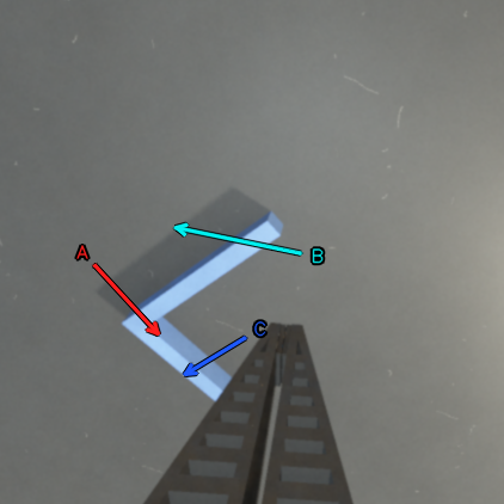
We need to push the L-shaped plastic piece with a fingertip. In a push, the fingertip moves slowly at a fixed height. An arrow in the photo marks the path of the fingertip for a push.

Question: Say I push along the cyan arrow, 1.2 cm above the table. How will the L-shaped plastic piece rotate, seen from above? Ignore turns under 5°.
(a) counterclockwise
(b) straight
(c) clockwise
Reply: a
